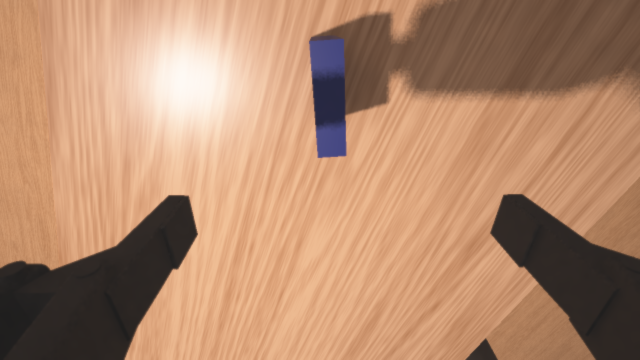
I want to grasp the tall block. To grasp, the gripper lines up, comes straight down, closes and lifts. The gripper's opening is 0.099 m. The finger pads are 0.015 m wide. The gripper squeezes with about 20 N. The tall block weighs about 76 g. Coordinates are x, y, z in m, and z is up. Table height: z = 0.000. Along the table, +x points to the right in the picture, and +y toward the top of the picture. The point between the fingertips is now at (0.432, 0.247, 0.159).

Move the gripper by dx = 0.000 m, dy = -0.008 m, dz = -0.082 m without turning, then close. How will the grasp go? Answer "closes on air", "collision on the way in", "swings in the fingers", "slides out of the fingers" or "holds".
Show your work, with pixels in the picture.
Open fingertips: (247, 147) and (415, 147)
Their height above the table: 0.077 m
Way in: clear.
The fingers overlap it by 0.005 m from their tips.
Width at the pads: 0.017 m
Once gripped, the pads press on it head-on.
Weight: about 76 g
Center of mass: (326, 89), 0.026 m horizontally from the middle of where it's gripped
The pads can hold that.
Answer: holds
